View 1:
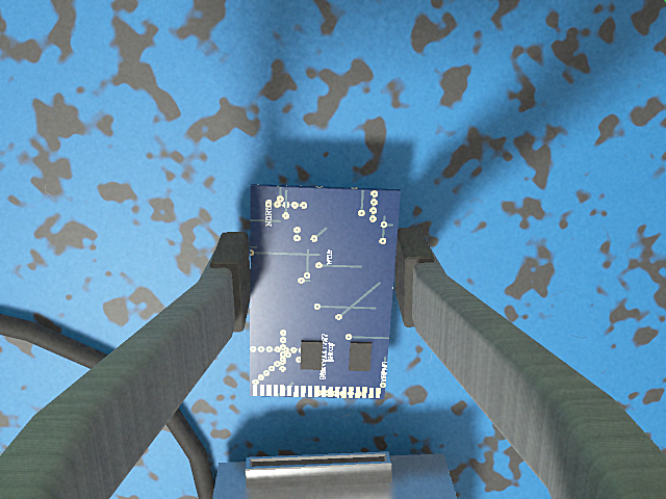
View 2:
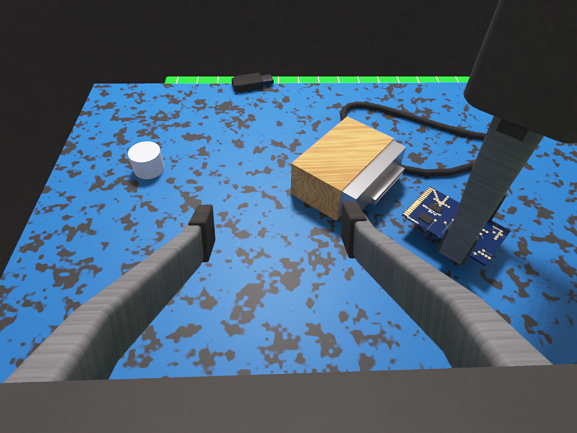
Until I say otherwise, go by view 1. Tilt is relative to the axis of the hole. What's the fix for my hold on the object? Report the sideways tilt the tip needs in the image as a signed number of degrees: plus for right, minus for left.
4°
